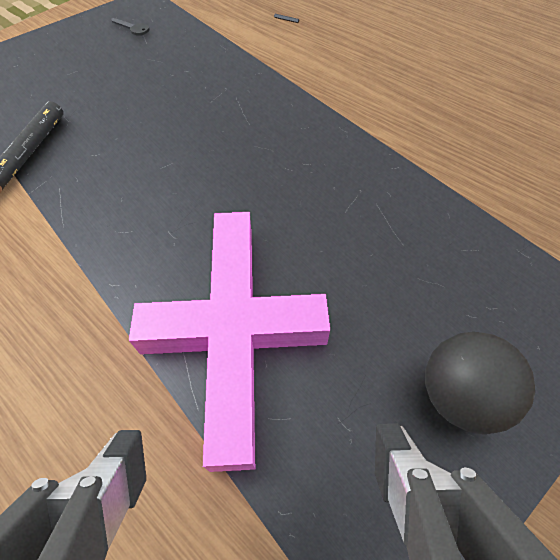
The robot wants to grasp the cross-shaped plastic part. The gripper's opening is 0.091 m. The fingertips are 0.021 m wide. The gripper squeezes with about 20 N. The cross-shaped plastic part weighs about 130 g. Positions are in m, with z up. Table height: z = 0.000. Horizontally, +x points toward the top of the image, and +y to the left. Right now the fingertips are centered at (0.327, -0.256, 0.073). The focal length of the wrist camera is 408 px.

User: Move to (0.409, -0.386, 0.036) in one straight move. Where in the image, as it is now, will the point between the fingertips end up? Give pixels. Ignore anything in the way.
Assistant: (494, 309)

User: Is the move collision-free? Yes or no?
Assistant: No

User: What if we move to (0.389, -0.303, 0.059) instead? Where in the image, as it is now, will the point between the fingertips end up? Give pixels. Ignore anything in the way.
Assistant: (358, 324)

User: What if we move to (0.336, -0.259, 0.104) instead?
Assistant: (265, 410)
